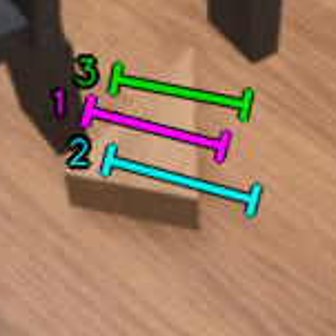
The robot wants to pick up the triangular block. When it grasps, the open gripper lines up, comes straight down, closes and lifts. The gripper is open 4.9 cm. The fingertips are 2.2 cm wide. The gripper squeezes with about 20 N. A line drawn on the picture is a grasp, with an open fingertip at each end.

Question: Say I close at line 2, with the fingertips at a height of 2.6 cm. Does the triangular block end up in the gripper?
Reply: No.
